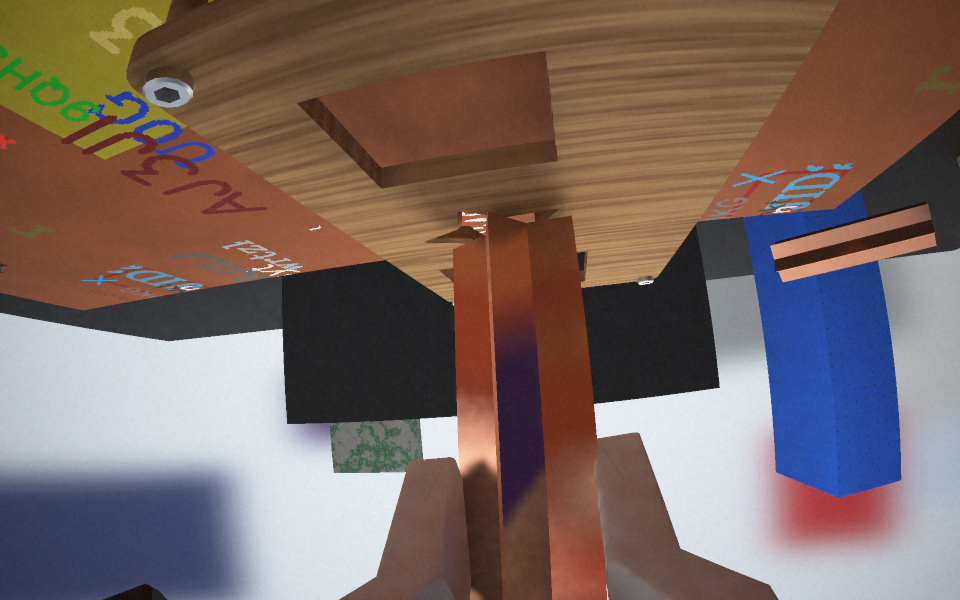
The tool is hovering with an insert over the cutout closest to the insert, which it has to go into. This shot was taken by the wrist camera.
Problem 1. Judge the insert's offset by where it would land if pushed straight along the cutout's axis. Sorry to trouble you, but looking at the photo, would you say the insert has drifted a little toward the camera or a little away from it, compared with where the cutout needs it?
toward

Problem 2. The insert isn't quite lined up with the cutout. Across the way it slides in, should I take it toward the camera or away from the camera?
away

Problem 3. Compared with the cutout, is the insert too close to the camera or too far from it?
Too close

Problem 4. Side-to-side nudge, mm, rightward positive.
-4.7 mm

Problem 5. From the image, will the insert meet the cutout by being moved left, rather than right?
Yes

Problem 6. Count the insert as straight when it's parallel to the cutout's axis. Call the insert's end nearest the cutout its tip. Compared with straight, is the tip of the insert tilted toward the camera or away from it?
The tip is tilted 11° away from the camera.

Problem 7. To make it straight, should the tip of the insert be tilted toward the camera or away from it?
The tip should be tilted 11° toward the camera.

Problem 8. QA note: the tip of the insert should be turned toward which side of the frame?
Left
